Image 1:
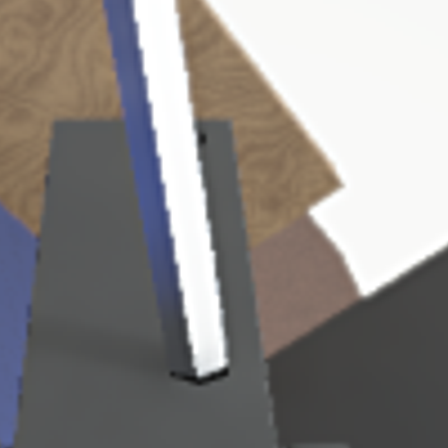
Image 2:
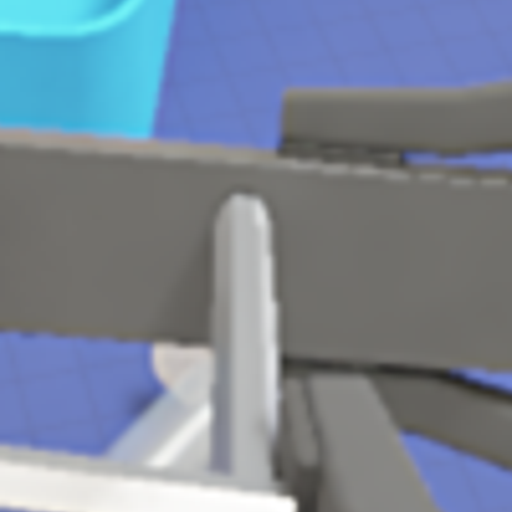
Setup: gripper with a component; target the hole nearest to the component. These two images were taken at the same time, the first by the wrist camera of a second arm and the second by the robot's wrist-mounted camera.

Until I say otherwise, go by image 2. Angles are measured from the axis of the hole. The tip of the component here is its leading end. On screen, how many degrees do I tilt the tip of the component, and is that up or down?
9°, down
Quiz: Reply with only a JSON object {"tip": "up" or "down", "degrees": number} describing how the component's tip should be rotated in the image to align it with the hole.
{"tip": "down", "degrees": 9}
